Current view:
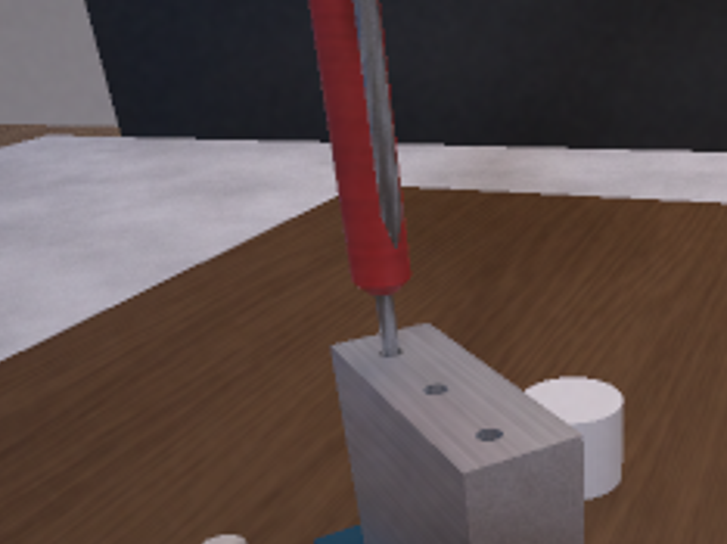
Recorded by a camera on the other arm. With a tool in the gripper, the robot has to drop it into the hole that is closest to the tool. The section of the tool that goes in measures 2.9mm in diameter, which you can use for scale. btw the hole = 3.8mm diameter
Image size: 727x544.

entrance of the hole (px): (435, 389)
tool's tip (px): (395, 247)
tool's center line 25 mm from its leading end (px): (371, 46)
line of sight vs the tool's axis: 74°
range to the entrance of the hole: 13.7 cm
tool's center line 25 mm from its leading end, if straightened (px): (371, 46)
